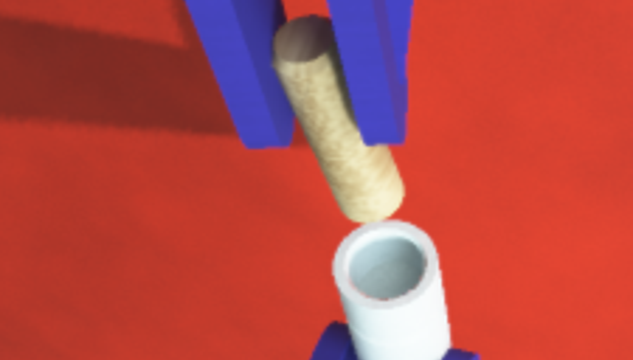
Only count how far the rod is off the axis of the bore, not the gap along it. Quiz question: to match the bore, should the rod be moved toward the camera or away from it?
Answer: Toward it
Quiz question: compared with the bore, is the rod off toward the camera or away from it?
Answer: Away from it
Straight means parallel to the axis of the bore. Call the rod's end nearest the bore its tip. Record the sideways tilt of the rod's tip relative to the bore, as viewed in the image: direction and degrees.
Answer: Right, 7°
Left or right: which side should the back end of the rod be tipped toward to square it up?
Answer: Right
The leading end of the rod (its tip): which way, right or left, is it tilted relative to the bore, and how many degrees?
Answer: Right, 7°
